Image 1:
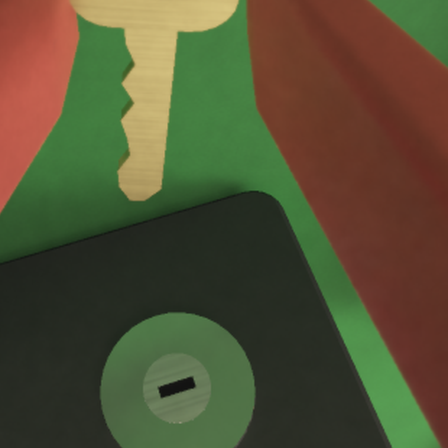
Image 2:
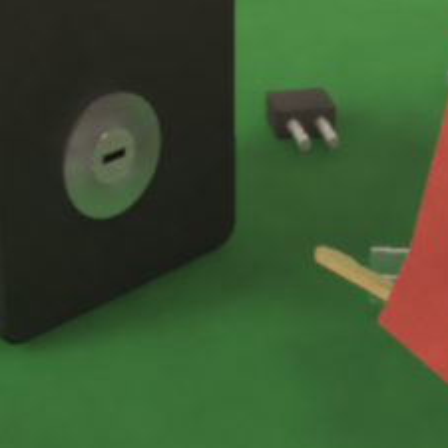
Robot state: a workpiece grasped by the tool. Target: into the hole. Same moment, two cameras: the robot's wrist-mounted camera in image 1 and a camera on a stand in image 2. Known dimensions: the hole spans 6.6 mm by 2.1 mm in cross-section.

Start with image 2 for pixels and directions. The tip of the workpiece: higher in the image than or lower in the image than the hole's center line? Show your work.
Tip at [319, 250], hole at [113, 156]
Gap along the axis ≈ 57.4 mm
Pushed straight in, it lands at [114, 169]
Its miss has a component of 11.8 px down in the image
Scale that way ≈ 4.66 px/mm
Offset = 11.8 / 4.66 = 2.5 mm
Final answer: lower

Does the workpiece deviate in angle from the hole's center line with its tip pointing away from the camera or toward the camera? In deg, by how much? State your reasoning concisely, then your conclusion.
If it were straight, the workpiece would be seen about 55° from end-on
It's seen about 48° from end-on
Its tail end leans 55 - 48 = 7° toward the camera, so its tip points away from the camera
Final answer: away, 7 degrees

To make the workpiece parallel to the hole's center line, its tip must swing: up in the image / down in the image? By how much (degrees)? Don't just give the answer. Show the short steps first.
Tip at [319, 250]
10 mm back along its center line: [353, 270]
If it were straight, that would be at [359, 267]
The difference has a component of 5.0 px down in the image
At about 5.33 px/mm, that's 5.0 / 5.33 = 0.9 mm
Its tail end leans asin(0.9 / 10) = 5° that way, so its tip points up in the image
Final answer: down, 5 degrees

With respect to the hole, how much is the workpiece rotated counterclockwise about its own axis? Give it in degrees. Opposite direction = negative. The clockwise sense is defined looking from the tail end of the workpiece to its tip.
-17

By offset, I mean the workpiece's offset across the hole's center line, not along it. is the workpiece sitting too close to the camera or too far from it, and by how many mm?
too far from the camera, 1.8 mm

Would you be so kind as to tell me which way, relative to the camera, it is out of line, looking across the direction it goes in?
Away from the camera
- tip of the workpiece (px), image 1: [137, 195]
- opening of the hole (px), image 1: [176, 387]
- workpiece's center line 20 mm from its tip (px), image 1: [144, 98]
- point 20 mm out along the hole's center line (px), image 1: [167, 337]
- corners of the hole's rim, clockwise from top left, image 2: [102, 156], [125, 146], [125, 156], [102, 165]
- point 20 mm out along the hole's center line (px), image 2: [180, 182]
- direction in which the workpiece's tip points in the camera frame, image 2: [-0.61, -0.31, 0.73]
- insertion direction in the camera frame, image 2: [-0.73, -0.26, 0.63]
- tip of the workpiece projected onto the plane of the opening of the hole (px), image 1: [171, 370]
